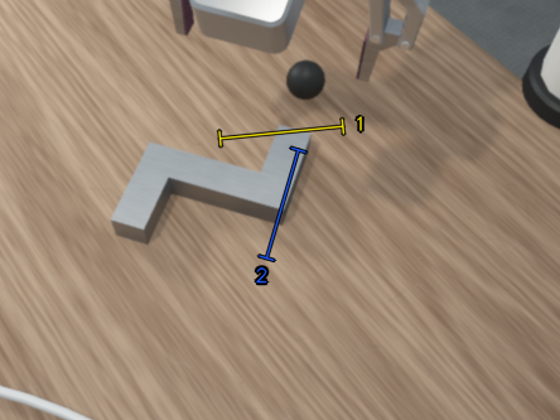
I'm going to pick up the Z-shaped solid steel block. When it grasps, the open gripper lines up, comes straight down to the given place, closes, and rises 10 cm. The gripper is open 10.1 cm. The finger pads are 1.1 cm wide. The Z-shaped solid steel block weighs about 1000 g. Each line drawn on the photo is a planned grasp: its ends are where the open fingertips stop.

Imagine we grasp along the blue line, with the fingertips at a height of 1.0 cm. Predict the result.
A finger hits the Z-shaped solid steel block on the way in.
